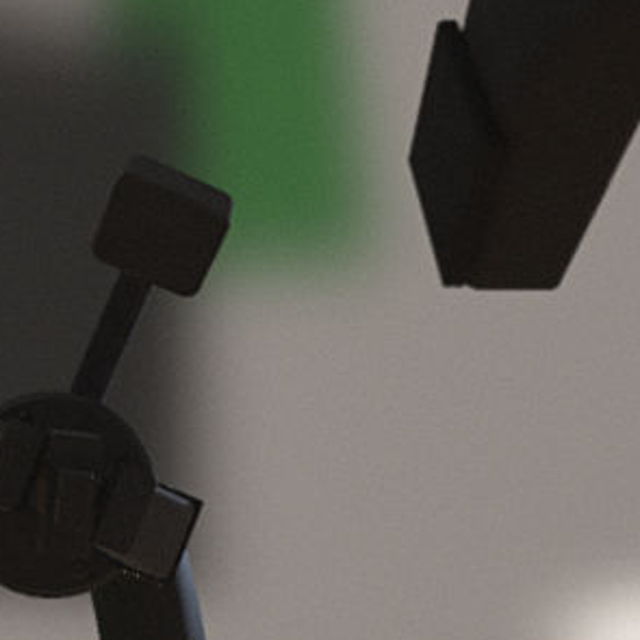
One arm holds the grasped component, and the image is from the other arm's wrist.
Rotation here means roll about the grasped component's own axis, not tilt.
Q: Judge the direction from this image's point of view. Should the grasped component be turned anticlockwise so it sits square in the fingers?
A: no
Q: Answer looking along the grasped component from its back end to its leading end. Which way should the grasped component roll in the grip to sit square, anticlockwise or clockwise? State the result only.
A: anticlockwise
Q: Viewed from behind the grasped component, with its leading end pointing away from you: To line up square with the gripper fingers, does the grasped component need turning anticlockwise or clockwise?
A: anticlockwise
